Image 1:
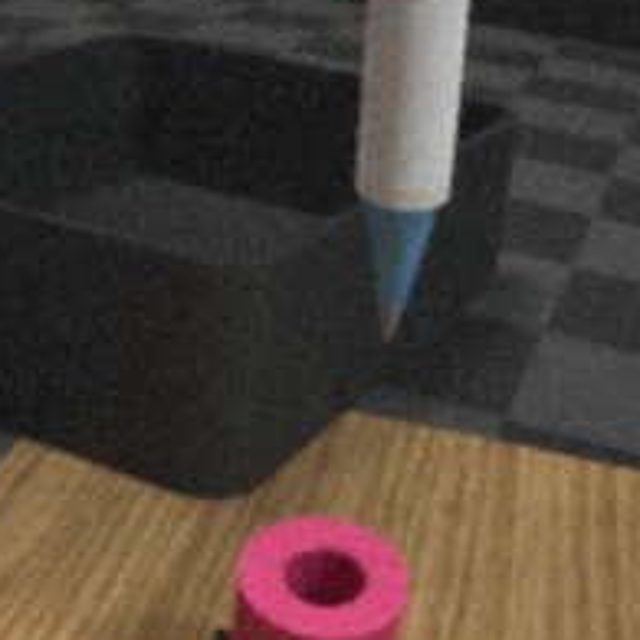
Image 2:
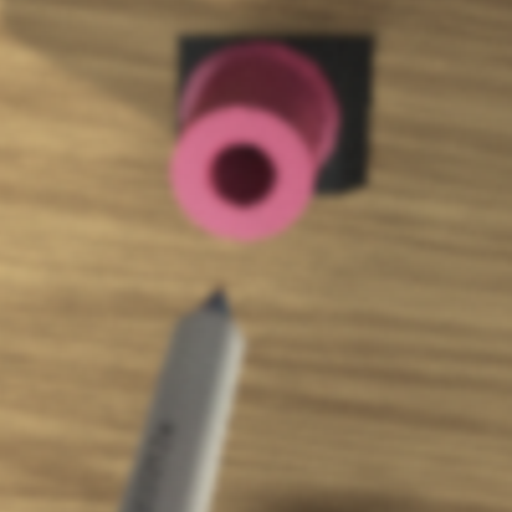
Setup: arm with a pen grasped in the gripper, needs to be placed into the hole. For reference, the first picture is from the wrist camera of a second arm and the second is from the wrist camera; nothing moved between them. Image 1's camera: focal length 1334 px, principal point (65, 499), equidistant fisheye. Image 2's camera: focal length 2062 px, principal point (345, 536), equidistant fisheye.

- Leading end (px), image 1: (386, 338)
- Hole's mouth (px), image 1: (323, 575)
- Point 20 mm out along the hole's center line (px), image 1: (345, 446)
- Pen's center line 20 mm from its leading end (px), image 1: (404, 166)
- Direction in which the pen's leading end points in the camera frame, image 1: [0.05, 0.76, 0.64]
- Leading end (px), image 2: (220, 288)
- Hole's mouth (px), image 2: (241, 174)
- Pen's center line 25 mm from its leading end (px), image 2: (200, 366)
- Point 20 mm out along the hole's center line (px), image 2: (226, 227)
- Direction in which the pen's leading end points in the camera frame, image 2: [0.04, -0.49, 0.87]
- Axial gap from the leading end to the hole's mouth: 34 mm
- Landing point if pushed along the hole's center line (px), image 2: (247, 191)
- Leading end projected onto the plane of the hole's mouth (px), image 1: (345, 572)

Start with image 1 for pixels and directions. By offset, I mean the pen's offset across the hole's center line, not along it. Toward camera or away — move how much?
1 mm toward the camera.

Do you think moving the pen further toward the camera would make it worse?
No

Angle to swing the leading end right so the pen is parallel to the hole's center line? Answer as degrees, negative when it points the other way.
-2

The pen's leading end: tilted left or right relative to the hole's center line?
Right

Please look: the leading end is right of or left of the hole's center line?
Right

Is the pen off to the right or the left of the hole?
It's off to the right.
